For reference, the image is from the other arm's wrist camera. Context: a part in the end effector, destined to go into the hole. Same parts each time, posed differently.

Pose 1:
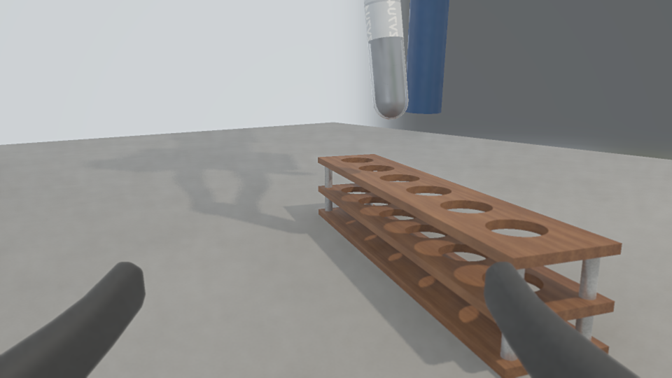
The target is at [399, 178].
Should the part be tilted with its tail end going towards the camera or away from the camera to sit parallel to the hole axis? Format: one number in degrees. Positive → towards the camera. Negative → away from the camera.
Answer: 6

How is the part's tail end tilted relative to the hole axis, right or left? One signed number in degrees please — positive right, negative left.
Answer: -6

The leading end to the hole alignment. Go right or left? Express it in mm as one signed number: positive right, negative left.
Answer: 4.4

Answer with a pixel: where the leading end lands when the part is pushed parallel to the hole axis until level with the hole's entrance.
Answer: [391, 177]

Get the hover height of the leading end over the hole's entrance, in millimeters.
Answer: 29.5

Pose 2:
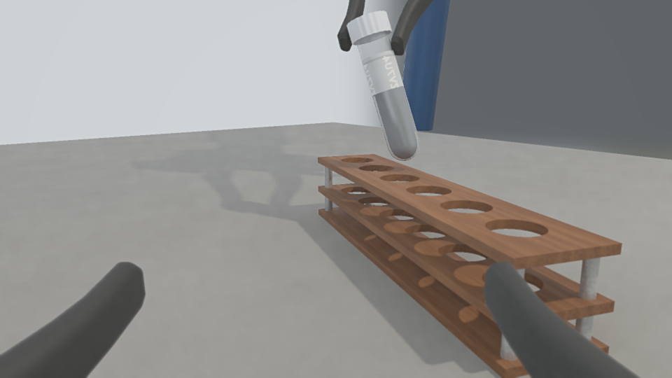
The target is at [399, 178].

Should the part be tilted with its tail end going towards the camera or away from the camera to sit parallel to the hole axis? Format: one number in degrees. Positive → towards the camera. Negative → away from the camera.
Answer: 5

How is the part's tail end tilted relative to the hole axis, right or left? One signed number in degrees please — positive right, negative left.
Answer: -18

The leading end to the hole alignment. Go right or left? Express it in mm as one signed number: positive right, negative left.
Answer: -4.2

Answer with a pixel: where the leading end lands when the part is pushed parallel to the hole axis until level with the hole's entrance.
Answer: [407, 171]

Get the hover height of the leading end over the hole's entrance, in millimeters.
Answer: 6.1

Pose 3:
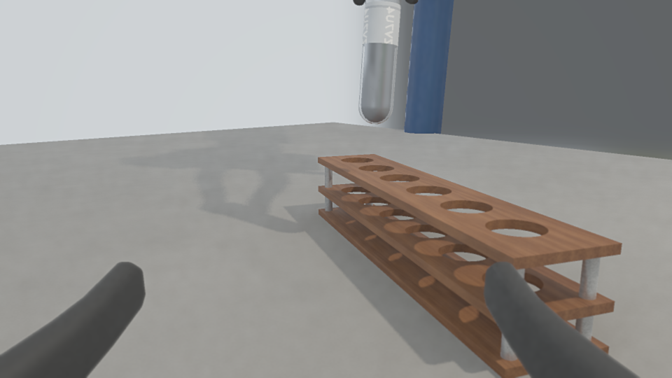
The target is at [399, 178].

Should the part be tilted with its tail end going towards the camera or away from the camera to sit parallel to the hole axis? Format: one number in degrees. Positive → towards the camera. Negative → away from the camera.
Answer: 6

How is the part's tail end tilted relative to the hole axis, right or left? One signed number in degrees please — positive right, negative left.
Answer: 3

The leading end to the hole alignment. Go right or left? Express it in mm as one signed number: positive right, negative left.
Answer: 13.2

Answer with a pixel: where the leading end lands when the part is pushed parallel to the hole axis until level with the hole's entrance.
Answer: [373, 176]

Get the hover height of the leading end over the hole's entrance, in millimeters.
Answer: 26.9

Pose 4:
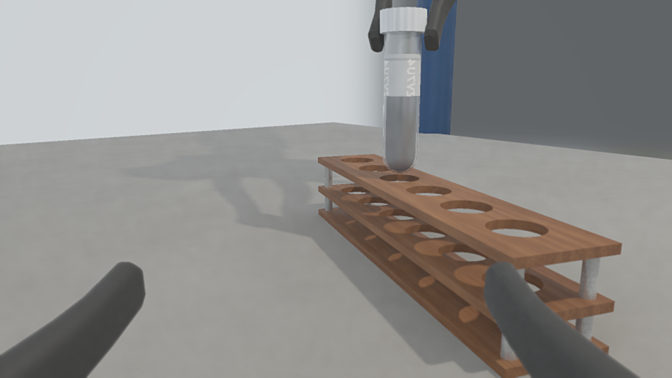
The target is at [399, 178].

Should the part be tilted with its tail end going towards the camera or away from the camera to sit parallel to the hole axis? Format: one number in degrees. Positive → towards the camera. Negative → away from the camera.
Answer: 0

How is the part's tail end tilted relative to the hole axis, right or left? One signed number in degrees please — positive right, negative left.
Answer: 0

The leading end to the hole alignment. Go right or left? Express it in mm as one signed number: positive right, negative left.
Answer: 0.0

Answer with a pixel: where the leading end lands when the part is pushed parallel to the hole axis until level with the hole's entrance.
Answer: [399, 178]

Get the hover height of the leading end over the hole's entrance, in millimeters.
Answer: 2.6

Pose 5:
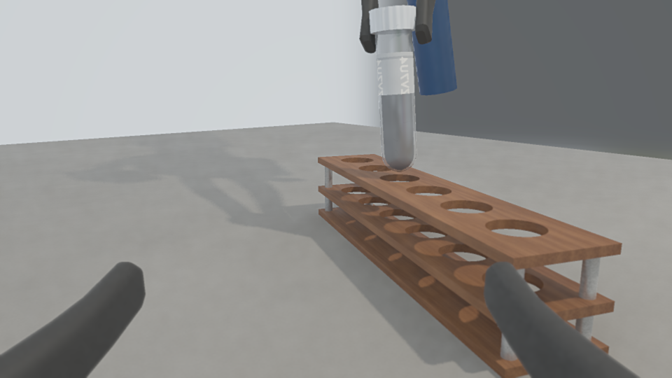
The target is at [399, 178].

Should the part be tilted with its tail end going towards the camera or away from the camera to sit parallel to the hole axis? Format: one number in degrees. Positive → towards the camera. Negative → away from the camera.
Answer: 0

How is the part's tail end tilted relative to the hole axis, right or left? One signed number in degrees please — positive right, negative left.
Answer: -4

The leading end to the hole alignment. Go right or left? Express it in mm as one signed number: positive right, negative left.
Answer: -0.1

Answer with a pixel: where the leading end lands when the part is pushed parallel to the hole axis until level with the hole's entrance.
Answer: [399, 177]

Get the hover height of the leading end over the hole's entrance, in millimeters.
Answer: 3.5
